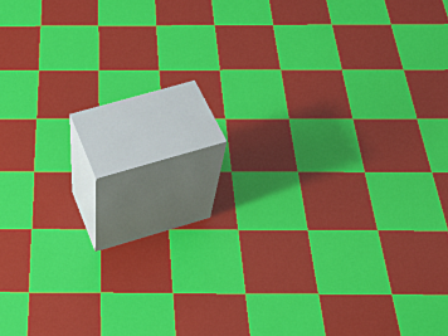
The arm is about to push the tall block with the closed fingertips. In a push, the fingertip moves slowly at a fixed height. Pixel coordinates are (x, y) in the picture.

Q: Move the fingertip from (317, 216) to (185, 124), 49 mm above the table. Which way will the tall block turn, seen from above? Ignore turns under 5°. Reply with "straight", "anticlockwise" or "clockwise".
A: anticlockwise
